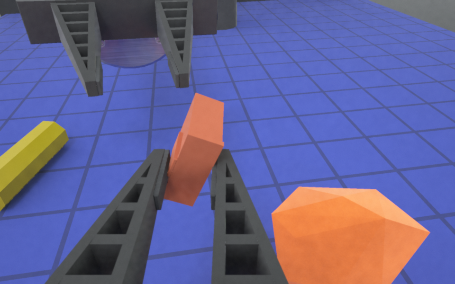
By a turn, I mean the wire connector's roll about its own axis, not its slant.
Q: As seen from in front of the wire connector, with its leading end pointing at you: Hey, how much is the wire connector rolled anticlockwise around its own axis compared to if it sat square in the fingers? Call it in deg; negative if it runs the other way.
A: 22.4
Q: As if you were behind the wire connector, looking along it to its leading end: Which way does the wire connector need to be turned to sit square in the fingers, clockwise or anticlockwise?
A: Anticlockwise
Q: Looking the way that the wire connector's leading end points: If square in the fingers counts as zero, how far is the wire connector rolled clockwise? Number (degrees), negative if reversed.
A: 22.4
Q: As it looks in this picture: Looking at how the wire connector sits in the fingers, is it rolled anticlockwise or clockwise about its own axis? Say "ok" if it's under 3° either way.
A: Clockwise
